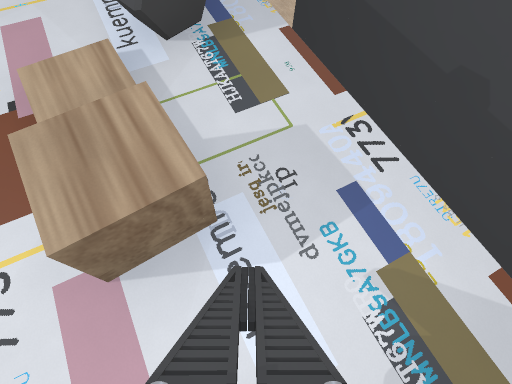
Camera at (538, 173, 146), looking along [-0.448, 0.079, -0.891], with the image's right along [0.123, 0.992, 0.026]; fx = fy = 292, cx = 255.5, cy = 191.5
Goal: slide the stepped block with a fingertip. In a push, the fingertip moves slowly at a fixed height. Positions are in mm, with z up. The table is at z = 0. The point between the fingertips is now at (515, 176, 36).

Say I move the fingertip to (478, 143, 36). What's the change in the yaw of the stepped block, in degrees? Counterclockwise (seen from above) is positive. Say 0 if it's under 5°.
0
